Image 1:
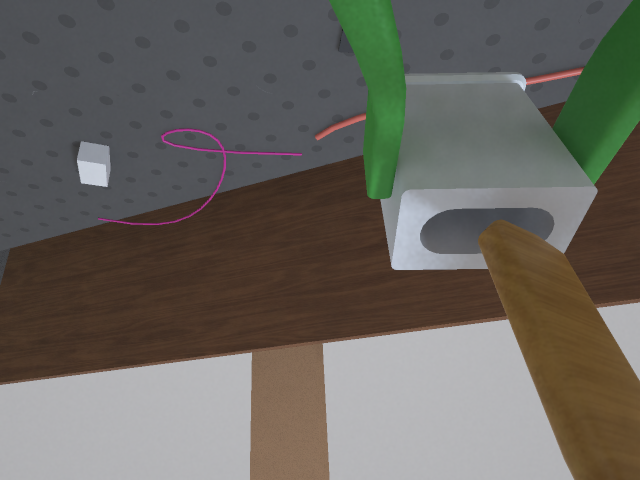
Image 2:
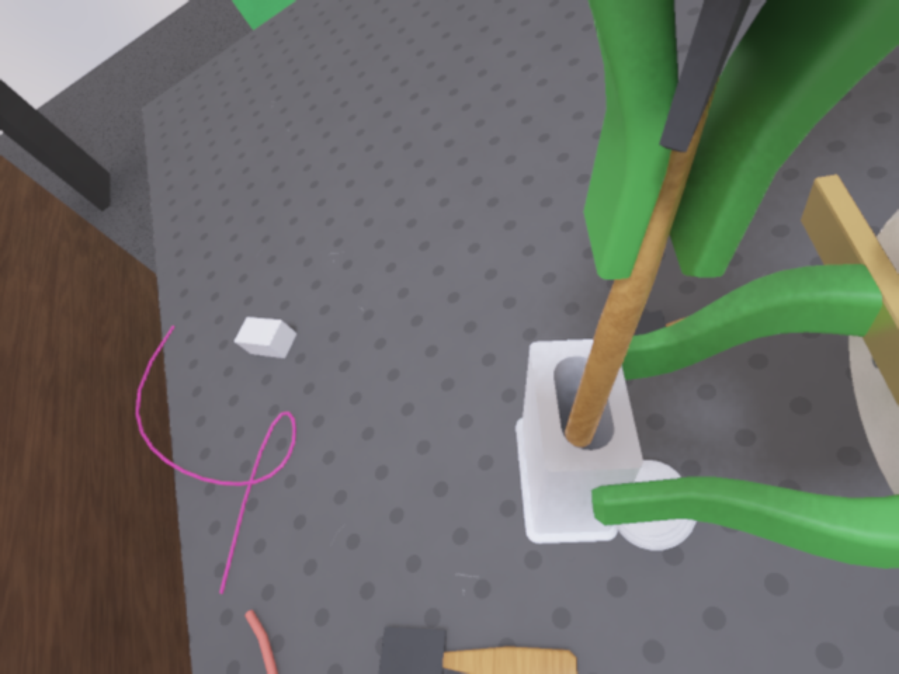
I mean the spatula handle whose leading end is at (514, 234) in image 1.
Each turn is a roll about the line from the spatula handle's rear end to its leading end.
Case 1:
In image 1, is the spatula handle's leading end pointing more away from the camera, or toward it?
Away
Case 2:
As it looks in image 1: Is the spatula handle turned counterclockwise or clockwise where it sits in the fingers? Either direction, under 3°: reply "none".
Clockwise
